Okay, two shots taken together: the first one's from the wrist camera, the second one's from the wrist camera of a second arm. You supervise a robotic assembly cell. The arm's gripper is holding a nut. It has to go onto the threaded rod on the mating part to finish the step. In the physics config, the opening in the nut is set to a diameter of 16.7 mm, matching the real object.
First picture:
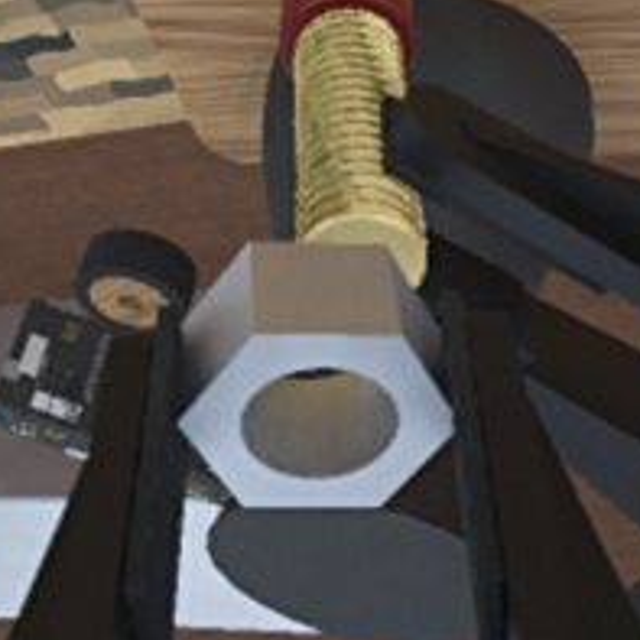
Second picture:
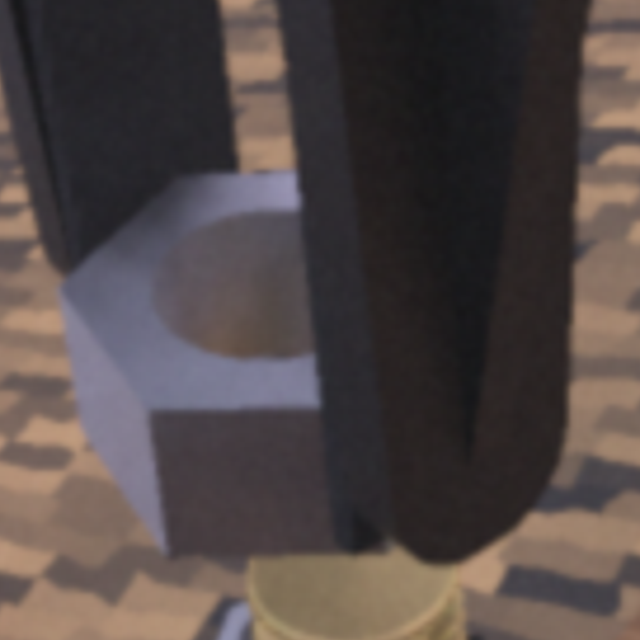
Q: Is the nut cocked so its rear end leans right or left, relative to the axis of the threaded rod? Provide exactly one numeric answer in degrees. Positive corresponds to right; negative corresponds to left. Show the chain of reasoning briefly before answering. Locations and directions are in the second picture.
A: Leading end at (284, 428)
10 mm back along its center line: (275, 321)
If it were straight, that would be at (269, 317)
The difference has a component of 5.2 px right
At about 14.39 px/mm, that's 5.2 / 14.39 = 0.4 mm
Its rear end leans asin(0.4 / 10) = 2° that way, so its leading end points left
=> +2
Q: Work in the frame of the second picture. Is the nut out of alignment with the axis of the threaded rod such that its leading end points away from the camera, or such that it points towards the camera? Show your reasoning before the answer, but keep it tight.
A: Leading end at (284, 428)
10 mm back along its center line: (275, 321)
If it were straight, that would be at (269, 317)
The difference has a component of 4.7 px towards the camera
At about 8.52 px/mm, that's 4.7 / 8.52 = 0.6 mm
Its rear end leans asin(0.6 / 10) = 3° that way, so its leading end points away from the camera
=> Away
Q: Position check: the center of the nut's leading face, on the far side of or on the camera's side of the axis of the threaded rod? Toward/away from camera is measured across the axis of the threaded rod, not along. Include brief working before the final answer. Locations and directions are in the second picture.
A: The second picture: leading end at (284, 428), threaded rod at (351, 566)
The first picture: leading end at (309, 327), threaded rod at (361, 264)
Let g be the gap along the axis, d the offset away from the second picture's camera, and s the offset to the right in the second picture
s ≈ -3.6 mm
In the second picture it looks 10.2 mm out along the axis: 0.72 g + 0.69 d + 0.01 s = 10.2
In the first picture it looks 6.6 mm out along the axis: 0.69 g - 0.38 d - 0.62 s = 6.6
Solving: g = 9.2 mm, d = 5.2 mm
=> Far side
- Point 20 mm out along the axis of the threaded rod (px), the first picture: (370, 400)
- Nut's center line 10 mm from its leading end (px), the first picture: (316, 397)
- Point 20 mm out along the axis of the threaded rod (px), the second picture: (326, 346)
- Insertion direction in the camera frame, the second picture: [0.10, 0.85, 0.52]
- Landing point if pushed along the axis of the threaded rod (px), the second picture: (297, 523)
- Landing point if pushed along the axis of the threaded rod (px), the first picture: (308, 269)
